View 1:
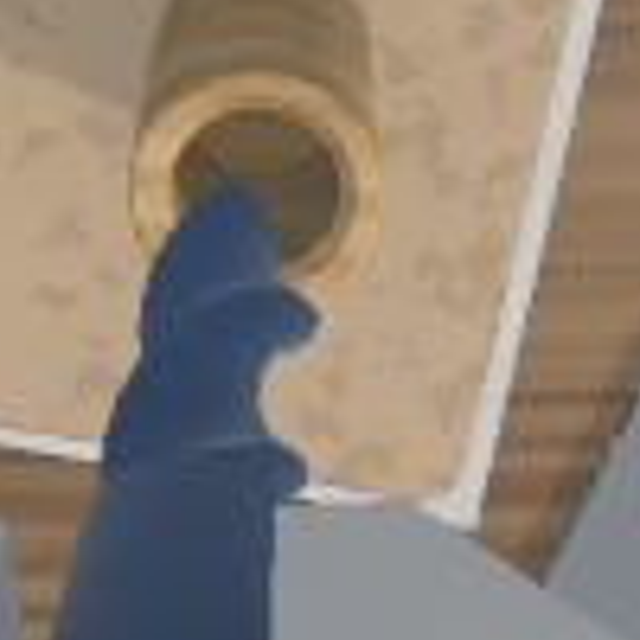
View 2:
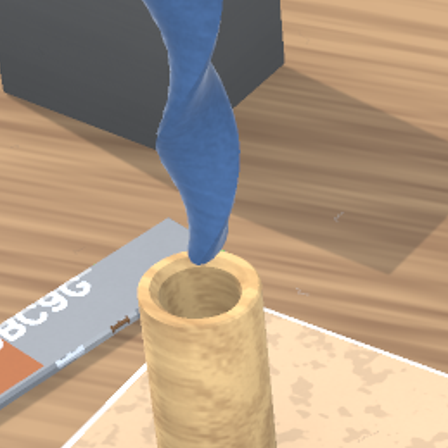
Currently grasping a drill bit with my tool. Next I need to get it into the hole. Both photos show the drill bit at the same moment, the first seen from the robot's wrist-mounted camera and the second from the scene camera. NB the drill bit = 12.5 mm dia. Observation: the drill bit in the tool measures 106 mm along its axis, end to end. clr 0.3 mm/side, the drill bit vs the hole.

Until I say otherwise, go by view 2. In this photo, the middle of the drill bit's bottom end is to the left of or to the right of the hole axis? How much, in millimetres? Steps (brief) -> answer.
Leading end at (208, 238), hole at (199, 286)
Gap along the axis ≈ 7.8 mm
Pushed straight in, it lands at (212, 277)
Its miss has a component of 13.9 px to the right
Scale that way ≈ 6.46 px/mm
Offset = 13.9 / 6.46 = 2.2 mm
Answer: Right, 2.2 mm
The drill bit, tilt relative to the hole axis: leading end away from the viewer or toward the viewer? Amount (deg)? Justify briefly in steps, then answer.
If it were straight, the drill bit would be seen about 52° from end-on
It's seen about 48° from end-on
Its back end leans 52 - 48 = 4° toward the viewer, so its leading end points away from the viewer
Answer: Away, 4 deg
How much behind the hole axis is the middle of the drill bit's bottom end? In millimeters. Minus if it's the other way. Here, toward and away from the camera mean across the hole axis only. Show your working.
View 2: leading end at (208, 238), hole at (199, 286)
View 1: leading end at (238, 262), hole at (254, 195)
Let g be the gap along the axis, d the offset away from view 2's camera, and s the offset to the right in view 2
s ≈ 2.2 mm
In view 2 it looks 7.3 mm out along the axis: 0.77 g + 0.63 d = 7.3
In view 1 it looks 5.0 mm out along the axis: 0.3 g + 0.83 d + 0.47 s = 5.0
Solving: g = 7.9 mm, d = 1.9 mm
Answer: 1.9
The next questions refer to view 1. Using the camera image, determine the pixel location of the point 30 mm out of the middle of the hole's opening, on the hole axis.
(247, 332)
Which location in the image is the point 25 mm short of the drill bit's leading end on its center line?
(221, 365)
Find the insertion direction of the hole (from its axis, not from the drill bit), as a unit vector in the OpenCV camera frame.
[0.07, -0.38, 0.92]
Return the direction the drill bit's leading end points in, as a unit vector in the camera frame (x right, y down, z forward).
[0.10, -0.33, 0.94]
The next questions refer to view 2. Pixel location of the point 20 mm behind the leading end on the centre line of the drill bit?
(197, 139)
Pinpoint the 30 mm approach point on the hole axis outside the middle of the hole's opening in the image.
(182, 131)
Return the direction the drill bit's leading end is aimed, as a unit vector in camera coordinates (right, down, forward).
[-0.03, 0.67, 0.75]
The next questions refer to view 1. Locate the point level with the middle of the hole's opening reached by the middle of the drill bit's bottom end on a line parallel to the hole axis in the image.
(240, 229)
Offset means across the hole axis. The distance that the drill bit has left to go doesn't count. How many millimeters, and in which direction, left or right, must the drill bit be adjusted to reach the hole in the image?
0.9 mm, right
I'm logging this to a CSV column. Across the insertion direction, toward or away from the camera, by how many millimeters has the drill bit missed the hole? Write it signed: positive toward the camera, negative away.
-2.7
